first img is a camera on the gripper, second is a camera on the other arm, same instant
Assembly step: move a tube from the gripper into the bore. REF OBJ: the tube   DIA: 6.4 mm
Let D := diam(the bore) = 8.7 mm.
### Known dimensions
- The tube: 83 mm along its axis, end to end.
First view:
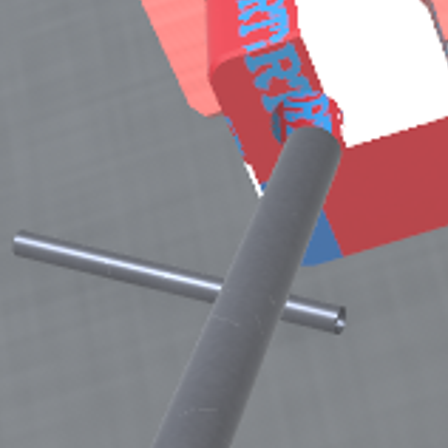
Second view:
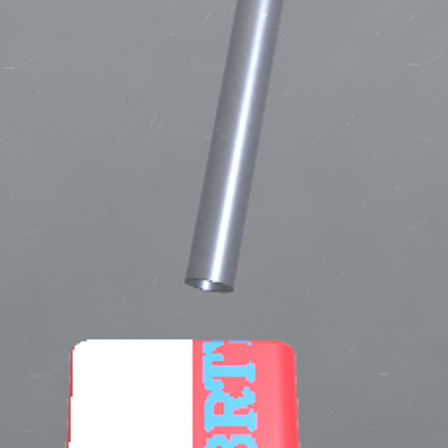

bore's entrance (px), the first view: (307, 122)
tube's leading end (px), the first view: (312, 151)
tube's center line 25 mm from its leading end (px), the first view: (268, 260)
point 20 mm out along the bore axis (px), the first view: (319, 226)
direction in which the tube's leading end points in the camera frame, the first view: [0.24, -0.38, 0.89]
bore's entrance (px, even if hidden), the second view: (218, 377)
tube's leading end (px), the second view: (209, 285)
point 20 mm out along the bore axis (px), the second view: (216, 233)
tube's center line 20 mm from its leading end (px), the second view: (236, 136)
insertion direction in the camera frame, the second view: [0.00, 0.86, -0.52]
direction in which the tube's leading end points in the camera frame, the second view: [-0.18, 0.93, -0.31]
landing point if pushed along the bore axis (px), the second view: (210, 367)
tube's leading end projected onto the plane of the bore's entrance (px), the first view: (306, 97)
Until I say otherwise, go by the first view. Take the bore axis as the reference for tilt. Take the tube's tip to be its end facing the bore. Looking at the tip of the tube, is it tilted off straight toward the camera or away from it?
Away
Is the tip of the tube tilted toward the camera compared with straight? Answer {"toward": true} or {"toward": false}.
{"toward": false}
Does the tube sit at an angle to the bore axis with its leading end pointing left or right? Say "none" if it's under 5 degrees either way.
right
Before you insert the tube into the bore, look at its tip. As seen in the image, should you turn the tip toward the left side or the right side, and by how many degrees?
The left side, 13 degrees
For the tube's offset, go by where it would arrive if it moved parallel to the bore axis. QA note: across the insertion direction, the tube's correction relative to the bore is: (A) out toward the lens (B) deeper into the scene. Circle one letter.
B
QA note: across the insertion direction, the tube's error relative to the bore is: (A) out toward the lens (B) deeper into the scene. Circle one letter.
A
